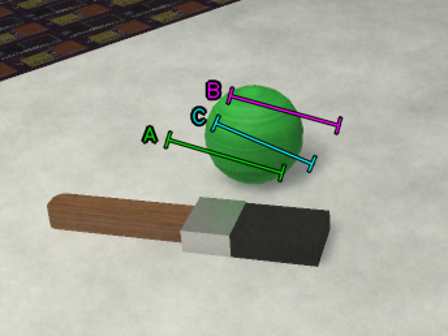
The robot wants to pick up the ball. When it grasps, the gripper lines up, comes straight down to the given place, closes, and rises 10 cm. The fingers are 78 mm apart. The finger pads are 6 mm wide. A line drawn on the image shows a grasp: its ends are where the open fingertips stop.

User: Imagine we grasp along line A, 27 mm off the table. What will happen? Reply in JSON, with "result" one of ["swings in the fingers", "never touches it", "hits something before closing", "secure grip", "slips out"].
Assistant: {"result": "slips out"}
